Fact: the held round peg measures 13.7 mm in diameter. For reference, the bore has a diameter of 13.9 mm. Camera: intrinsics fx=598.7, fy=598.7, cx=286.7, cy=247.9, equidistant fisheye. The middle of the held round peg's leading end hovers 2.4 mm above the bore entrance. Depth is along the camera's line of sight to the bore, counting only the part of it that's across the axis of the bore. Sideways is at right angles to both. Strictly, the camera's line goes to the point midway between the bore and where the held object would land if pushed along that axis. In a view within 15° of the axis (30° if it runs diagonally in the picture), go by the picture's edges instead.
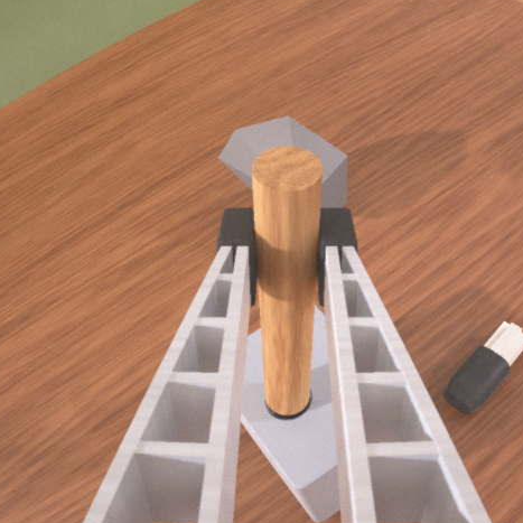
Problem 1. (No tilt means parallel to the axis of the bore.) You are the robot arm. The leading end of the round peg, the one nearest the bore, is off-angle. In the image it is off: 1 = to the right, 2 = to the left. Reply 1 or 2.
2
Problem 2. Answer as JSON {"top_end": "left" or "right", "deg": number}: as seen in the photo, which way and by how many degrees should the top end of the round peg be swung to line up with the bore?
{"top_end": "left", "deg": 11}
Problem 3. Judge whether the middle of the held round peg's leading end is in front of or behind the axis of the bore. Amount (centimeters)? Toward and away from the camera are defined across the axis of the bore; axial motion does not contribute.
0.00 cm
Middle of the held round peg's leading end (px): [287, 395]
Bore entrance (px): [288, 398]
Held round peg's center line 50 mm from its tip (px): [287, 297]
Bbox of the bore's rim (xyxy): [267, 379, 310, 418]
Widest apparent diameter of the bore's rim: 44 px
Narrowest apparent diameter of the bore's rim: 38 px
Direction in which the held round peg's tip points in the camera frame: [0.00, 0.67, 0.74]
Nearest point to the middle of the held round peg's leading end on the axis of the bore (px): [287, 395]
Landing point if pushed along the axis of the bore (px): [288, 399]
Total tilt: 11 degrees
